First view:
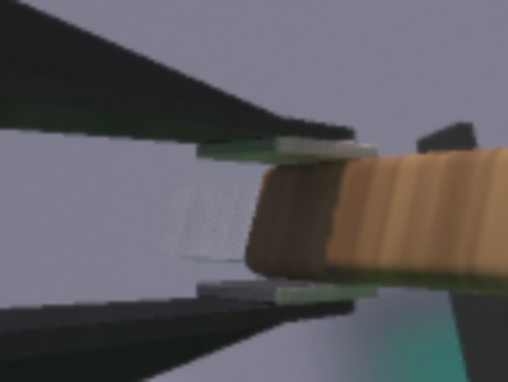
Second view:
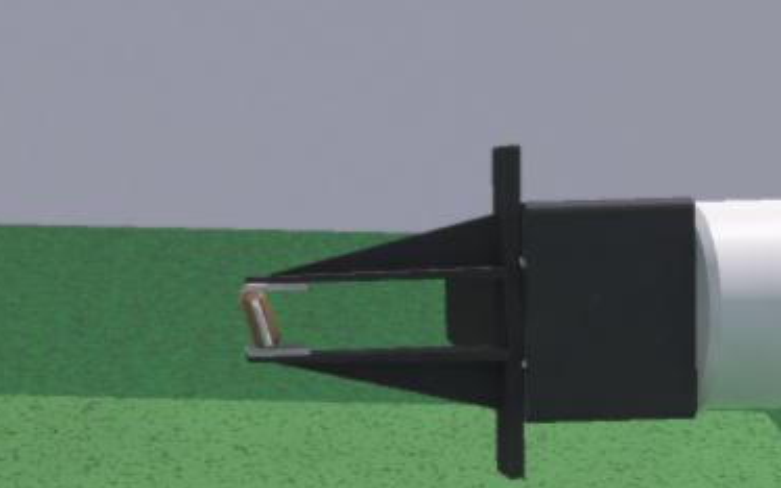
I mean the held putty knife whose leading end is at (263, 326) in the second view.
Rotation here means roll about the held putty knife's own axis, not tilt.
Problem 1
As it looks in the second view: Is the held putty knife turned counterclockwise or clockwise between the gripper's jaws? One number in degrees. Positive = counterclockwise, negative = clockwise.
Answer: +16

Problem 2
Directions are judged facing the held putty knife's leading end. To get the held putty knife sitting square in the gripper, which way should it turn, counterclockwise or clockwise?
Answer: clockwise
